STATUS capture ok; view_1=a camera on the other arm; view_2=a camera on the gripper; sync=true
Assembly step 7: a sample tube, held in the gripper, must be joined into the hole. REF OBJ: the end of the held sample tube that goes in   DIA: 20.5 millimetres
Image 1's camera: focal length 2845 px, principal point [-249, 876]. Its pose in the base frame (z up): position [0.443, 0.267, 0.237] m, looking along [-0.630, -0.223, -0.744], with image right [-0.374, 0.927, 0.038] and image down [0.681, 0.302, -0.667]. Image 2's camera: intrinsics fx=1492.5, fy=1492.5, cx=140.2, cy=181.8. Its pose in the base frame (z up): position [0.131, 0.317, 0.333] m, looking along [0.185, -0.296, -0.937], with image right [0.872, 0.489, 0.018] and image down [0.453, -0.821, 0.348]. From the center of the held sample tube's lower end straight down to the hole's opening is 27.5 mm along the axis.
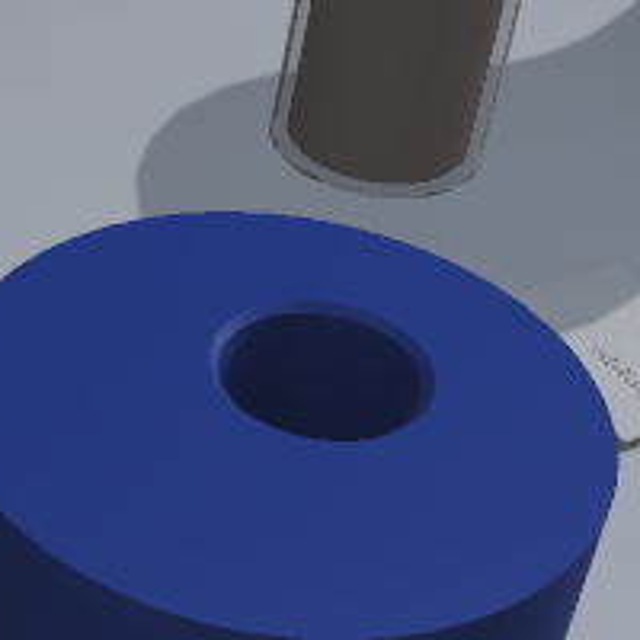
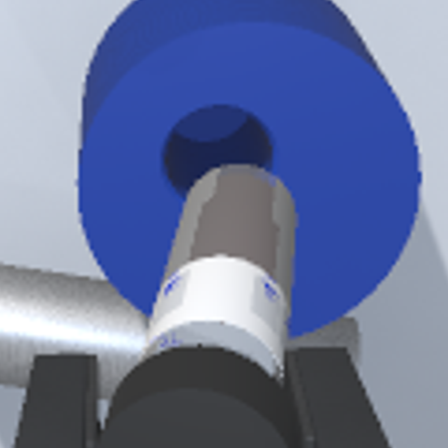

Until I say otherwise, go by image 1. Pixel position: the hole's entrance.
[322, 368]
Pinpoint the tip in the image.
[372, 154]
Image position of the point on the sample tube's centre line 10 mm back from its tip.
[394, 56]
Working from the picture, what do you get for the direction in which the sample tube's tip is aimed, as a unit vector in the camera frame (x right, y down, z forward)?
[-0.07, 0.76, 0.64]
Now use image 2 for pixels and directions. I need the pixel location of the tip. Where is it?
[239, 216]
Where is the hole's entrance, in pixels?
[219, 161]
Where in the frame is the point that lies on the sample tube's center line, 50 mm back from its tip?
[221, 322]
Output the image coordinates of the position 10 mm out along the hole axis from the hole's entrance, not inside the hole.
[222, 178]
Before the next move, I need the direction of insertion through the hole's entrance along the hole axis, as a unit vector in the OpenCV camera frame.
[-0.02, -0.35, 0.94]
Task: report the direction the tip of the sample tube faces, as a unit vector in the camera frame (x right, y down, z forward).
[0.12, -0.30, 0.95]
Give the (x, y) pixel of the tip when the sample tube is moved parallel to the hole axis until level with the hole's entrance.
[228, 165]
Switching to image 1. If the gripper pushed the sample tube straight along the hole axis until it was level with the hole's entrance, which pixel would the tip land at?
[319, 380]
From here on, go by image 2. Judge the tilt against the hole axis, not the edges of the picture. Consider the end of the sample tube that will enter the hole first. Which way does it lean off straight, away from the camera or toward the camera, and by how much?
Away from the camera, 4°
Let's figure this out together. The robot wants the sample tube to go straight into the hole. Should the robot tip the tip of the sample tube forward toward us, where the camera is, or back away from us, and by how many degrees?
Forward toward us, 4 degrees.
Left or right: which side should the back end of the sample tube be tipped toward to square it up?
Right
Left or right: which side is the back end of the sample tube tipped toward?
Left
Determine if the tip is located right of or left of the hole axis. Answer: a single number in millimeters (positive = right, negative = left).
1.7
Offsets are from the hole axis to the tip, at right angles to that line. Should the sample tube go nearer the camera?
Yes
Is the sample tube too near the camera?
No
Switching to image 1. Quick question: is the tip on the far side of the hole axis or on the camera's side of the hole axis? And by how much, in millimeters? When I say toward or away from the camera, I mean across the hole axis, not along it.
Camera's side, 2.1 mm
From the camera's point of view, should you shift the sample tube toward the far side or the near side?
The far side
